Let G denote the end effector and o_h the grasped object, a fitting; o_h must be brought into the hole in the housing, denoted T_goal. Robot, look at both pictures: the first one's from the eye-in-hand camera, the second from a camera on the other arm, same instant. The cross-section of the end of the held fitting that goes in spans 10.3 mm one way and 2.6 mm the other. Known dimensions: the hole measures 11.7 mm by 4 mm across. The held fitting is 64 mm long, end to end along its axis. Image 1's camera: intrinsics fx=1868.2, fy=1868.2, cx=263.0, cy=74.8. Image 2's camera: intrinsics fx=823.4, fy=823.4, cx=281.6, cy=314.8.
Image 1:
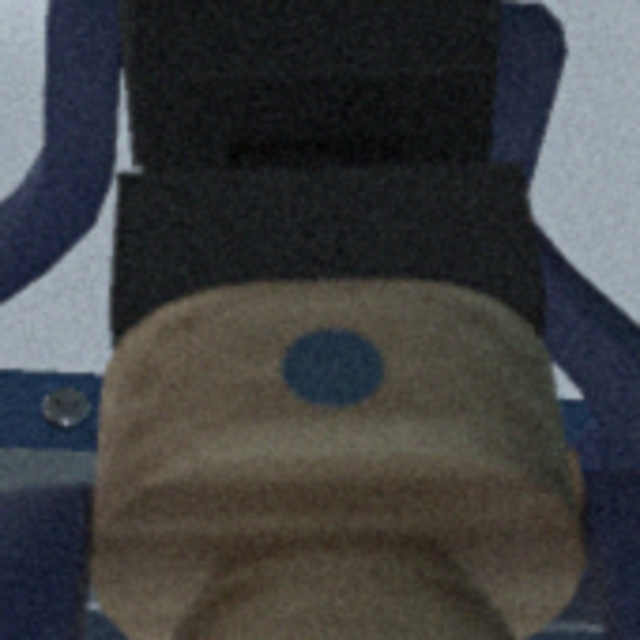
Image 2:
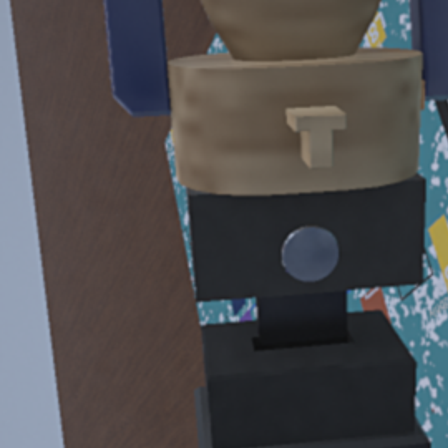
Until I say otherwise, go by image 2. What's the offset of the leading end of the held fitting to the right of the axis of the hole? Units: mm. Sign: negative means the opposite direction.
0

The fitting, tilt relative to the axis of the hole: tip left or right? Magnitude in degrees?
0°

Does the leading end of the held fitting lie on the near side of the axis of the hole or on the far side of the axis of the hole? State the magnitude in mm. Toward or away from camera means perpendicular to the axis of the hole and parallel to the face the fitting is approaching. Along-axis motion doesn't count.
0 mm
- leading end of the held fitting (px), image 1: (316, 166)
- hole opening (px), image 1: (315, 161)
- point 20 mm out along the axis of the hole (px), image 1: (328, 398)
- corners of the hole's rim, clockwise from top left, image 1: (225, 141), (406, 136), (404, 182), (227, 186)
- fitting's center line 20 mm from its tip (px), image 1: (328, 404)
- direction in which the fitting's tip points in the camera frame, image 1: [-0.01, -0.64, 0.77]
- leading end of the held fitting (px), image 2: (302, 336)
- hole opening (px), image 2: (302, 339)
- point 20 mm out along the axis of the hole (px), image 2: (297, 170)
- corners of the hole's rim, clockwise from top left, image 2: (250, 337), (347, 329), (355, 342), (254, 351)
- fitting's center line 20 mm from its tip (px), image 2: (297, 166)
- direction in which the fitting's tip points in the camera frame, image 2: [0.03, 0.92, 0.38]
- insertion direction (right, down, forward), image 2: [0.03, 0.92, 0.38]
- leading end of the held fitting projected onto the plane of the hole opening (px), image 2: (302, 339)
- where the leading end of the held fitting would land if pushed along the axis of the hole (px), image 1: (315, 161)
